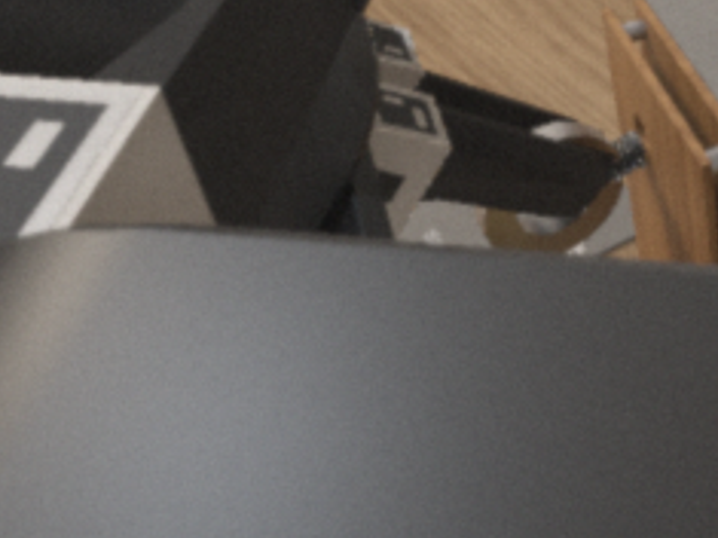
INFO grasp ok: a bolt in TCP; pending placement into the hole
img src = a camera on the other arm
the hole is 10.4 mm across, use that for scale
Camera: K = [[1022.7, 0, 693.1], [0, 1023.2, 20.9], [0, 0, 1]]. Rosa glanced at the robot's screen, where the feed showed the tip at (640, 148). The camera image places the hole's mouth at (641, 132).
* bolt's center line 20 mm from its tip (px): (568, 184)
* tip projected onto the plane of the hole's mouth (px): (643, 147)
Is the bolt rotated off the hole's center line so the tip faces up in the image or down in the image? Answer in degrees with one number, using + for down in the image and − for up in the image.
-7
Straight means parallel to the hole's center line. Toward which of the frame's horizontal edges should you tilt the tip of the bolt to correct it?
Toward the bottom edge
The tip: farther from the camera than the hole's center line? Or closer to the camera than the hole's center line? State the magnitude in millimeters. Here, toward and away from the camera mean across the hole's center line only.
Can't tell exactly from this view: probably between 5.0 mm closer and 11.0 mm farther. I'd look again from closer, or from another side.
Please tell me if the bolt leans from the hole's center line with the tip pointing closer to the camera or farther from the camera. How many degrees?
5° farther
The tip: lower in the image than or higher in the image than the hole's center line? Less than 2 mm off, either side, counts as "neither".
lower
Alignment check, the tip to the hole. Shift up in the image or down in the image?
up
